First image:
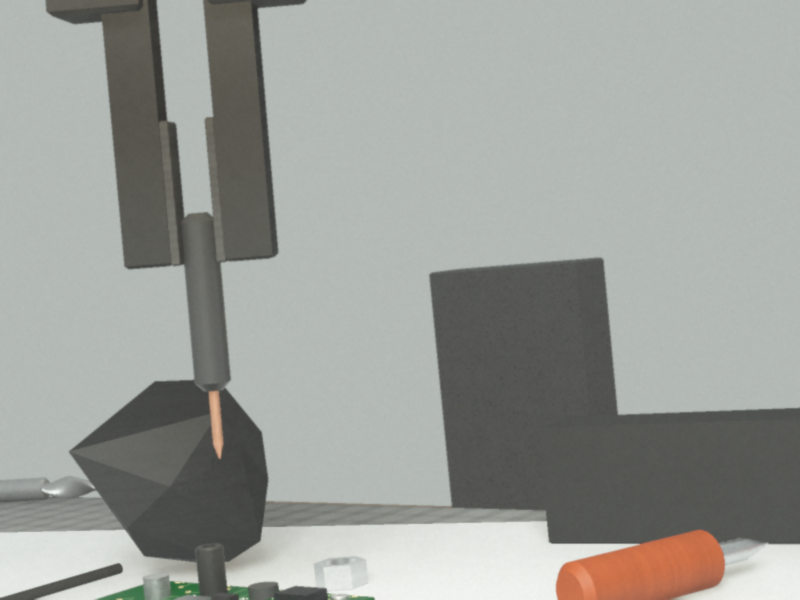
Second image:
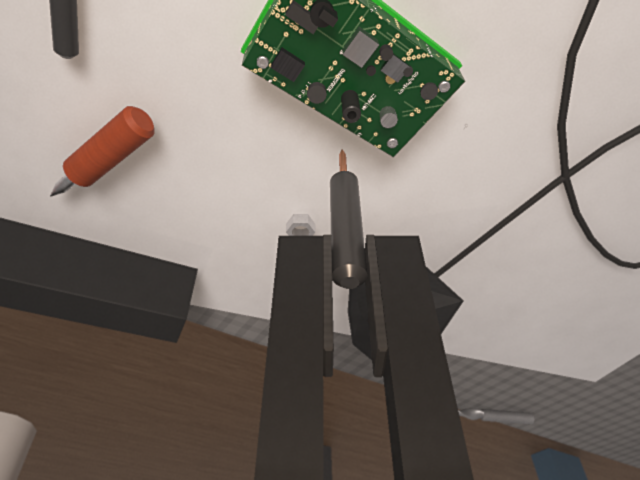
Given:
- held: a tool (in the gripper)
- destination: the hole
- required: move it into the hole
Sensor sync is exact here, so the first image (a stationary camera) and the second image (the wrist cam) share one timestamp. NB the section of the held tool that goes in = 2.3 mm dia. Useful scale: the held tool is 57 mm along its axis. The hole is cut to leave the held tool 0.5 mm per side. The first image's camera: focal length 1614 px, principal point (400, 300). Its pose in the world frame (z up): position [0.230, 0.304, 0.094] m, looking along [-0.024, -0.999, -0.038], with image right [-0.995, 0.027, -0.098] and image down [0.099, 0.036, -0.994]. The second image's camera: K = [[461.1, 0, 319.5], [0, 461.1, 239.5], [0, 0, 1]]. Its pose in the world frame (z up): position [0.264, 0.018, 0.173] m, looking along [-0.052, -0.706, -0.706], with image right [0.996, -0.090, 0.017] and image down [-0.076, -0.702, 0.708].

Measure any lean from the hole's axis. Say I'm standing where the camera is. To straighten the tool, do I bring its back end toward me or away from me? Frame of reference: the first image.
Away
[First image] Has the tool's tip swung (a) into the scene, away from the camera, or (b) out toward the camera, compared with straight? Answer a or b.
a
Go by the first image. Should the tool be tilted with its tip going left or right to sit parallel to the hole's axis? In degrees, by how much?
right, 0.8°
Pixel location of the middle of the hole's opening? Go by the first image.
(208, 546)
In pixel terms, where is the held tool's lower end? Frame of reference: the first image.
(219, 458)
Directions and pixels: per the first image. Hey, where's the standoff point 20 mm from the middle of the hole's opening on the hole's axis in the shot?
(200, 459)
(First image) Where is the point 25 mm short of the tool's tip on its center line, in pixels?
(210, 350)
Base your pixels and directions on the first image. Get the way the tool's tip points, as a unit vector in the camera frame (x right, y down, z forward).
[0.08, 0.99, 0.07]
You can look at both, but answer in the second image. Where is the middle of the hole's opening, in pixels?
(351, 115)
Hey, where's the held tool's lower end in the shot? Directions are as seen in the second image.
(342, 149)
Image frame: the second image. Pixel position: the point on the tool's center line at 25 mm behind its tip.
(344, 198)
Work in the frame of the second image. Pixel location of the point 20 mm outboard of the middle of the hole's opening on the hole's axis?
(356, 147)
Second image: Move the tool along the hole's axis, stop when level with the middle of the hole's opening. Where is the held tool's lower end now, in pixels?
(339, 117)
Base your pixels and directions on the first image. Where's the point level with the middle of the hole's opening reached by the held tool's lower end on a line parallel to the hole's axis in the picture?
(228, 543)
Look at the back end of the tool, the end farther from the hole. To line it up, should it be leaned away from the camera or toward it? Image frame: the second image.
Away
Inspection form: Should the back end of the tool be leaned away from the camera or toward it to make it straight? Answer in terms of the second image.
The back end should be leaned 1.8° away from the camera.
